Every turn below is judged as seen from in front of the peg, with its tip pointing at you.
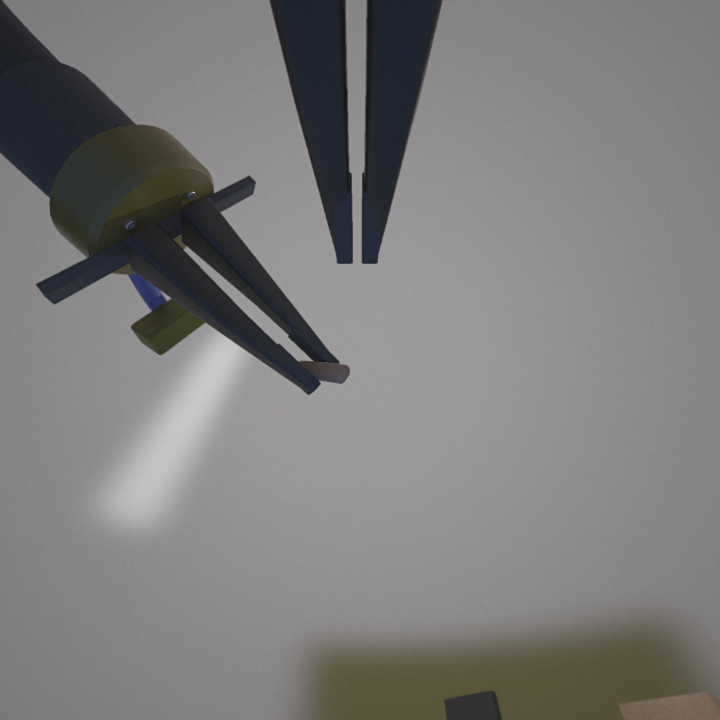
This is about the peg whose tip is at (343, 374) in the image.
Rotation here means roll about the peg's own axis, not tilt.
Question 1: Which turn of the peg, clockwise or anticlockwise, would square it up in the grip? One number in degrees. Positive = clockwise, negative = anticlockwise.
4.3
